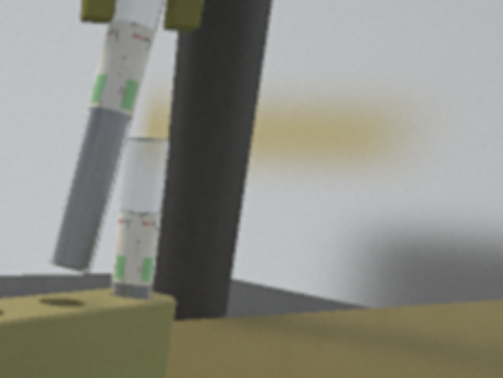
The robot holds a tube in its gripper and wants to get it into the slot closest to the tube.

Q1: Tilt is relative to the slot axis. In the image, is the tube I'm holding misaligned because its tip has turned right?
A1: No
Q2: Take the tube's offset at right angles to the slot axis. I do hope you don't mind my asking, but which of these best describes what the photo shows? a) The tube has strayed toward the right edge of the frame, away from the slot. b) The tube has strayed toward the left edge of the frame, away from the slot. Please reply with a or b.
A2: a
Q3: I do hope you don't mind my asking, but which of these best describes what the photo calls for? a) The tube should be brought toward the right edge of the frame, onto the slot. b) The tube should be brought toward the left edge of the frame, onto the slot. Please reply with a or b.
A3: b
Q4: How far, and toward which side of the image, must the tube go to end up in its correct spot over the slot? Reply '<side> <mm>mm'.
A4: left 1.7mm
